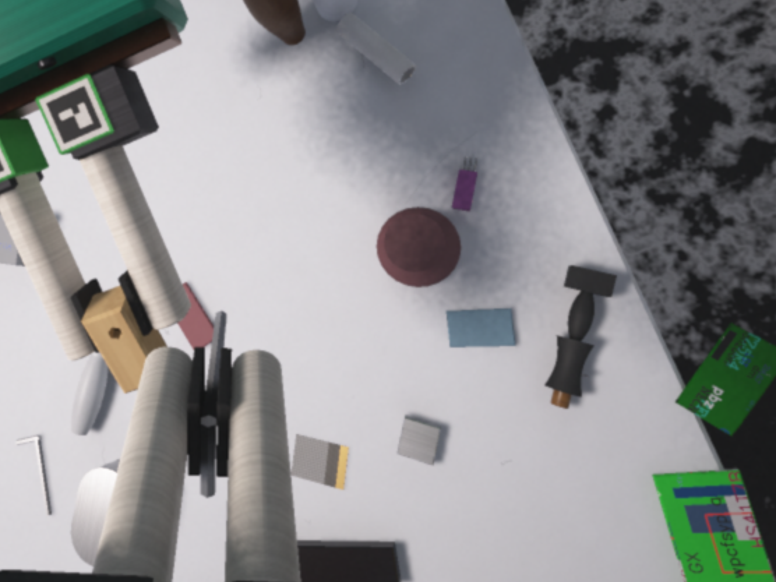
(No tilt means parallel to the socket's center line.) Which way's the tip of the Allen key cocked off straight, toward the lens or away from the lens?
Away
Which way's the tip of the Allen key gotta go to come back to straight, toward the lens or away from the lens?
Toward
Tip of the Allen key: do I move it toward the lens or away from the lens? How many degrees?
Toward the lens, 2°
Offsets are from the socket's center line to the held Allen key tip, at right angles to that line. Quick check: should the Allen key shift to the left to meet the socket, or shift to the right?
It should shift to the left.
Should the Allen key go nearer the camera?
No
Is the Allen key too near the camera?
Yes
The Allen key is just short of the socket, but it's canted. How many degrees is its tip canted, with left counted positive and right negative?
-2°
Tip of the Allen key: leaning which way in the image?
Right
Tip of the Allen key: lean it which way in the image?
Left
